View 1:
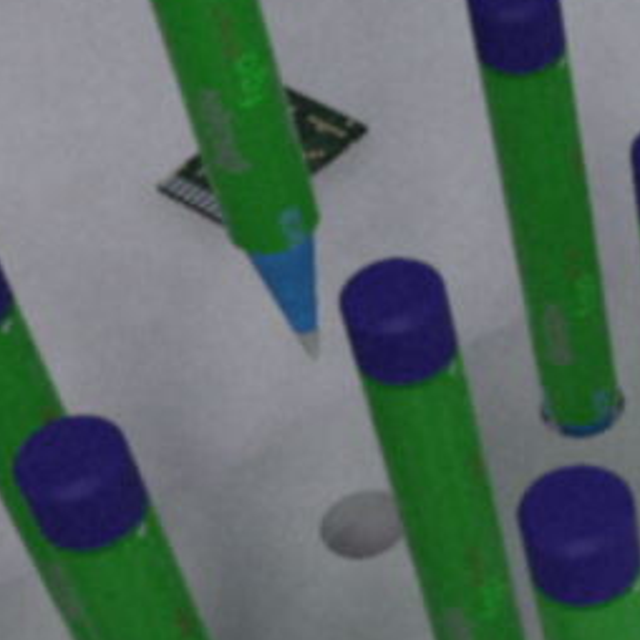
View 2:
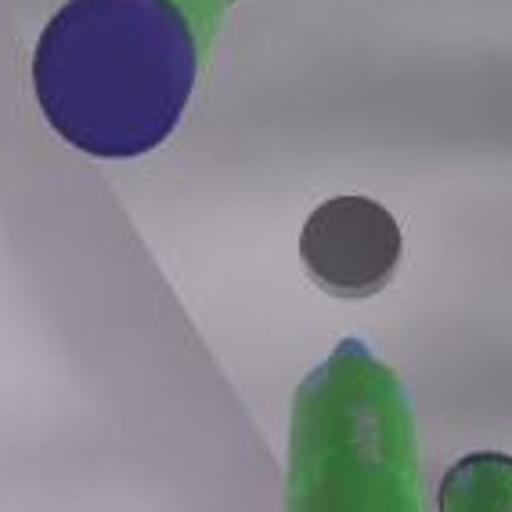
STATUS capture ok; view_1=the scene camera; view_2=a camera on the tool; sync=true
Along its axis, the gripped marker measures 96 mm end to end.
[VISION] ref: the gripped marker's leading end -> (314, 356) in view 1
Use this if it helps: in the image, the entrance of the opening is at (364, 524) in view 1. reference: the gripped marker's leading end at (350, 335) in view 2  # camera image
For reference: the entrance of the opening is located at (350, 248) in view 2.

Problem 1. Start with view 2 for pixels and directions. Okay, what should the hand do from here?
It's lined up and straight, so slide it straight in.
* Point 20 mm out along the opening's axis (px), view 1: (335, 429)
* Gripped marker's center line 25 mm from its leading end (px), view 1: (270, 212)
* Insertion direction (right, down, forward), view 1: [0.06, 0.65, 0.76]
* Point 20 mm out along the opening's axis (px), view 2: (350, 297)
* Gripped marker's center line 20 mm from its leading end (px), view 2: (351, 402)
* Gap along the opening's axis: 34 mm
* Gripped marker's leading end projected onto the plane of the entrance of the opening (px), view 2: (350, 246)
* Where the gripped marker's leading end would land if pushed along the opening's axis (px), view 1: (365, 523)
